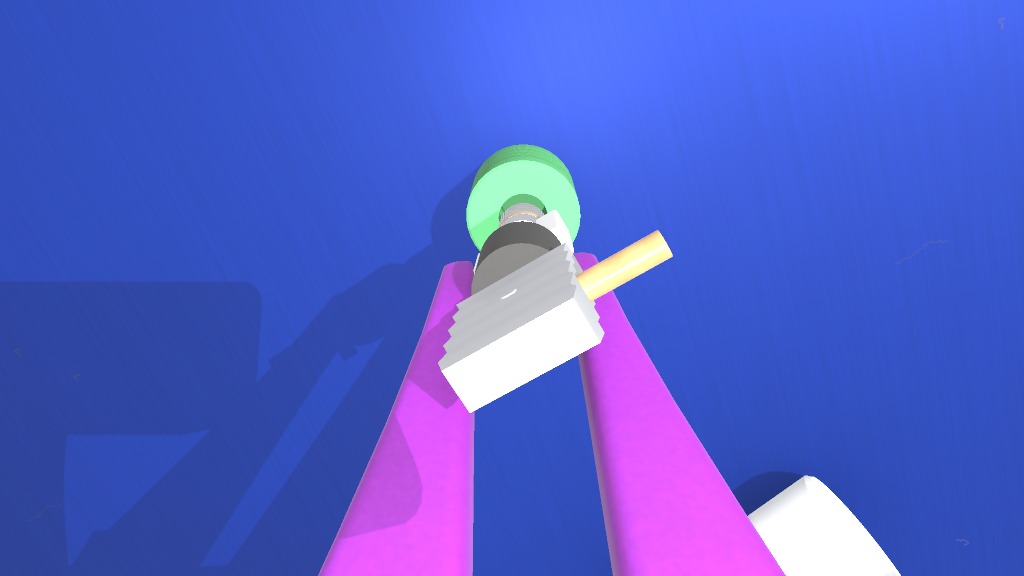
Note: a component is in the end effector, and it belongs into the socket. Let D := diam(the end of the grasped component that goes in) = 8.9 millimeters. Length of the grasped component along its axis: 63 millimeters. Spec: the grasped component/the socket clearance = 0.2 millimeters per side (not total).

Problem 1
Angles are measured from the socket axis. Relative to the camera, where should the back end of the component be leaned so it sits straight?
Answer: Away from the camera
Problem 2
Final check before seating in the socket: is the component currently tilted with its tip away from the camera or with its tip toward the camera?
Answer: It is tilted with its tip 5° away from the camera.
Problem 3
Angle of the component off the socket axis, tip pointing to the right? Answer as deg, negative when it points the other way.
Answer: 0
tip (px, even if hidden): (523, 226)
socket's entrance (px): (523, 217)
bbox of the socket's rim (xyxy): [498, 193, 547, 240]
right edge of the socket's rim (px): (547, 217)
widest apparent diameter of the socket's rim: 49 px
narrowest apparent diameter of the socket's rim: 47 px
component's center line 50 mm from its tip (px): (521, 315)
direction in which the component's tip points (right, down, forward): [0.02, -0.28, 0.96]
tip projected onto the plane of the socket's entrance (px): (523, 218)
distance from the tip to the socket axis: 0 mm
